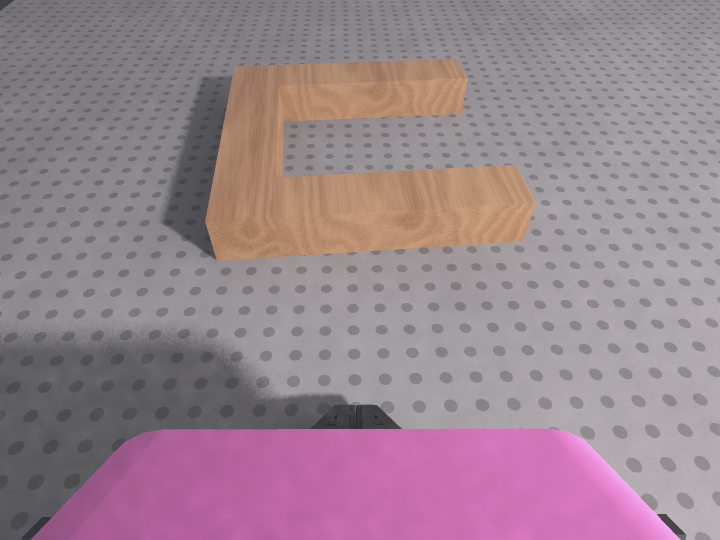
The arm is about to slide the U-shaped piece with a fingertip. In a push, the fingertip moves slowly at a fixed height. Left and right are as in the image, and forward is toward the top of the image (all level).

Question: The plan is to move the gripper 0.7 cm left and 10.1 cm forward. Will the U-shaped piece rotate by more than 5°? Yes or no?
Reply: No

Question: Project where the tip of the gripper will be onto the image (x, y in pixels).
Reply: [339, 189]

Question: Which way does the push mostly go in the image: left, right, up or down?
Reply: up

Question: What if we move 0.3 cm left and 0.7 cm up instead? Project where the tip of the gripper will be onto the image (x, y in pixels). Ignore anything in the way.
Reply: [345, 403]

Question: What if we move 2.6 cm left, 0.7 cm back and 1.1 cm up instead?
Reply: [248, 423]

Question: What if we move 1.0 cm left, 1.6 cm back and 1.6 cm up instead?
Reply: [312, 449]

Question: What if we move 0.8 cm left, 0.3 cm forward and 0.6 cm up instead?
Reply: [325, 397]
